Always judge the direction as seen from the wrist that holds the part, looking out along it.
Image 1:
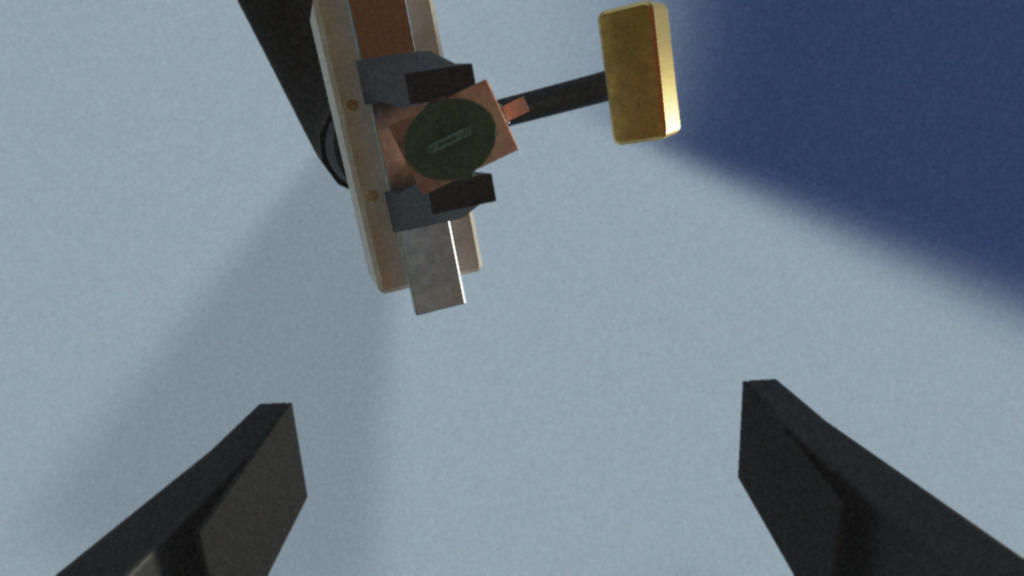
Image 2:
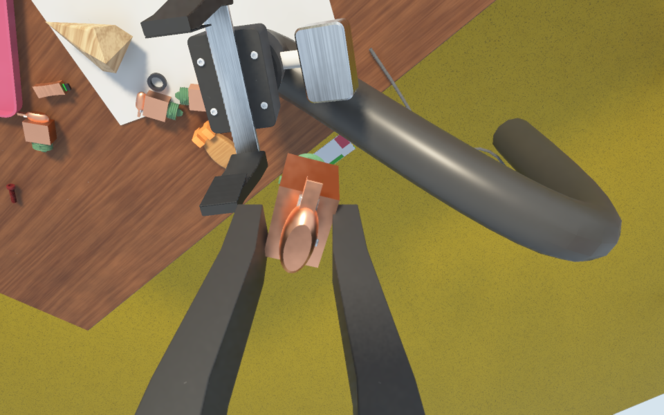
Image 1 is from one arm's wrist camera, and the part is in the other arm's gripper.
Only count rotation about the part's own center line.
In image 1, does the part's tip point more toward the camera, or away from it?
toward
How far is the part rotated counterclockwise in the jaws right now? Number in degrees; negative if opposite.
-15
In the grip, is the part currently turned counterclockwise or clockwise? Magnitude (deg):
clockwise, 15°
